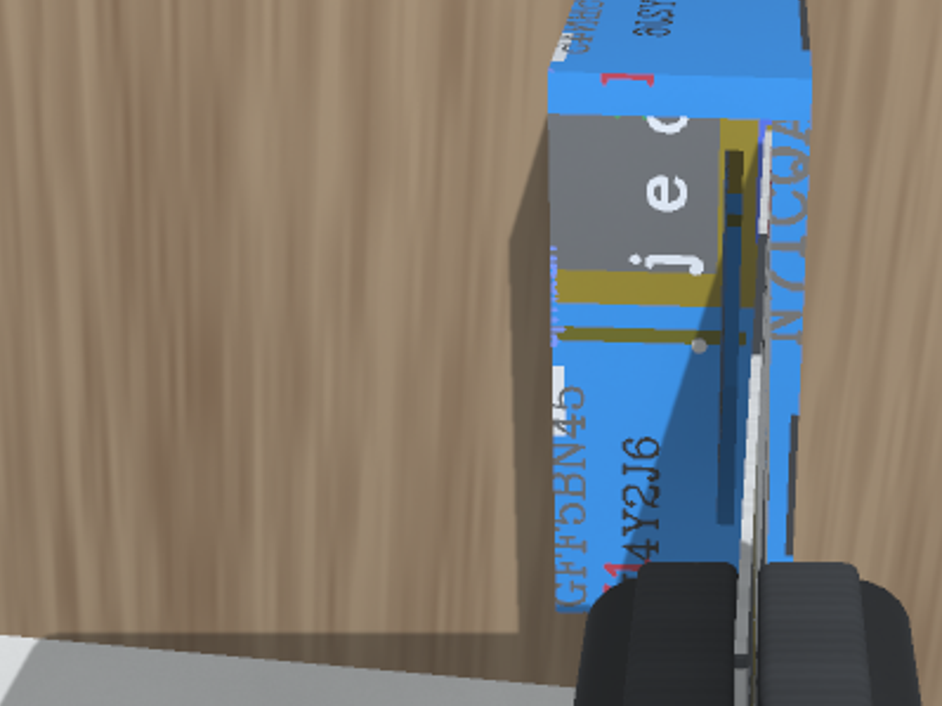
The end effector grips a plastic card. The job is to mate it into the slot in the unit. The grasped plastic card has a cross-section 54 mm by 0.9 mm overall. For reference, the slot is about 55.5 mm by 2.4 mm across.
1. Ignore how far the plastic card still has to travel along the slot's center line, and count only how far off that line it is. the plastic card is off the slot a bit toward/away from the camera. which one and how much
toward, 5.2 mm

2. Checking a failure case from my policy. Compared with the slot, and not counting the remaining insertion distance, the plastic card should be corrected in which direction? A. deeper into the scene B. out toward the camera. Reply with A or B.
A

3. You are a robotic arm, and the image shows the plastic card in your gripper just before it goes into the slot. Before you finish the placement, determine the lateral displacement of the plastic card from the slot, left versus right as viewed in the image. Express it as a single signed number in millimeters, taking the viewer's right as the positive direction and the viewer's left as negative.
+4.8 mm

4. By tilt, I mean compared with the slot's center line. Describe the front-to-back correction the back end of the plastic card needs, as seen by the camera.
Leaning toward the camera

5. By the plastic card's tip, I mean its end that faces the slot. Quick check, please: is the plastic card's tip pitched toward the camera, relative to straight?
Yes

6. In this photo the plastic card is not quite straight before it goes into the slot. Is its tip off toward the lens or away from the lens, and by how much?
Toward the lens, 2°
